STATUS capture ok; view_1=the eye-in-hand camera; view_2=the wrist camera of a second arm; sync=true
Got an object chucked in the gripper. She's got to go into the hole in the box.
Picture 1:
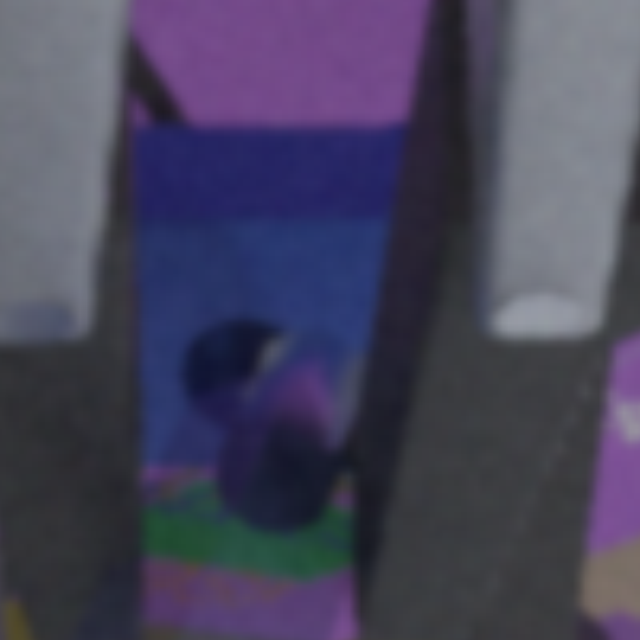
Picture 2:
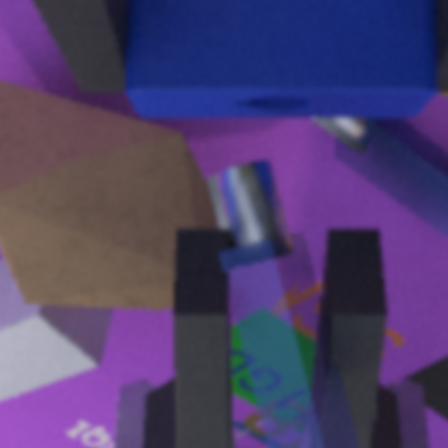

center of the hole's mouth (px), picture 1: x=241, y=374
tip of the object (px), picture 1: x=315, y=381
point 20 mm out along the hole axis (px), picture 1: x=247, y=499
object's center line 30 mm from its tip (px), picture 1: x=232, y=579
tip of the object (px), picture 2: x=242, y=167
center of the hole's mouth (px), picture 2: x=278, y=103
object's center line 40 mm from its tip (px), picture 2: x=302, y=398
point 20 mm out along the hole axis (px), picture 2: x=278, y=225
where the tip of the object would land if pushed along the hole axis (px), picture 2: x=242, y=108
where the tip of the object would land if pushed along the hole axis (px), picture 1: x=310, y=322
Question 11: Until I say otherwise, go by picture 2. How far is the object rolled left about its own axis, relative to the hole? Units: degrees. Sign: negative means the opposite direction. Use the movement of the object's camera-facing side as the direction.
25.8
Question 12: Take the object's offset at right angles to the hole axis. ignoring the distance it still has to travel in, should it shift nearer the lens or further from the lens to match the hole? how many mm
nearer the lens, 5 mm
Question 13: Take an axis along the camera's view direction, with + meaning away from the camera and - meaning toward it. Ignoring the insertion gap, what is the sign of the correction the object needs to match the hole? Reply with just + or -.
-
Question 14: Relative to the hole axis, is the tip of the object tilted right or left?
left
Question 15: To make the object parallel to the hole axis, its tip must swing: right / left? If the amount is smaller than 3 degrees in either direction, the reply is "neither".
right
